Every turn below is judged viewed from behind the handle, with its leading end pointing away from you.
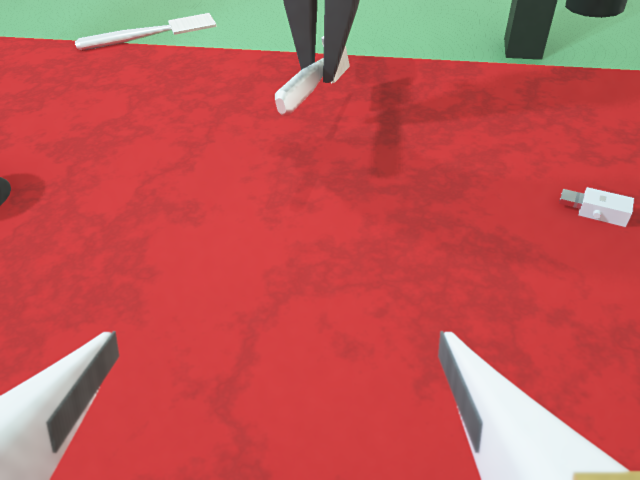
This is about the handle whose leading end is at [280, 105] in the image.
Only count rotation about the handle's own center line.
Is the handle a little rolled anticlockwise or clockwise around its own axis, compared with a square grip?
clockwise

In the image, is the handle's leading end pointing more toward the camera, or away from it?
toward

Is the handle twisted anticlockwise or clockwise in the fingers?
clockwise
